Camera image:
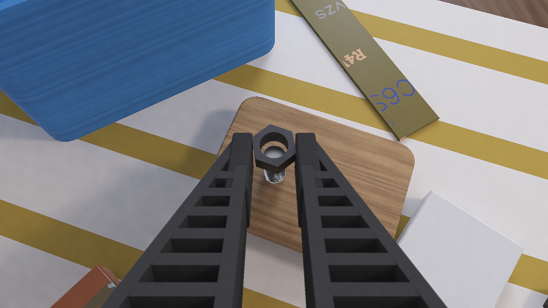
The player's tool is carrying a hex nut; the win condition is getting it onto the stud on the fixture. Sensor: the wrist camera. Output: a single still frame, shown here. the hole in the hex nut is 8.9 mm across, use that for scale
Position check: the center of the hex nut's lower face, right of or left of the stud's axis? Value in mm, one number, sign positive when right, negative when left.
-0.2

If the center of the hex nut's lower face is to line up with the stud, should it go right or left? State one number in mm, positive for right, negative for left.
0.2

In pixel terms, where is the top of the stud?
(274, 155)

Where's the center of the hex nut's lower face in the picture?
(274, 153)

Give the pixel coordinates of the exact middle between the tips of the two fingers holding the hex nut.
(273, 150)

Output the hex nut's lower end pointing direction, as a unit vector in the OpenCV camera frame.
[0.00, 0.40, 0.92]

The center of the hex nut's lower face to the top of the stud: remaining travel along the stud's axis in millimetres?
1.1 mm

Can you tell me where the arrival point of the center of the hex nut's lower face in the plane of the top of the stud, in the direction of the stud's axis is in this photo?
(274, 155)

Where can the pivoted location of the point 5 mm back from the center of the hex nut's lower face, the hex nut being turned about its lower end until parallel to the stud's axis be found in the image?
(274, 147)
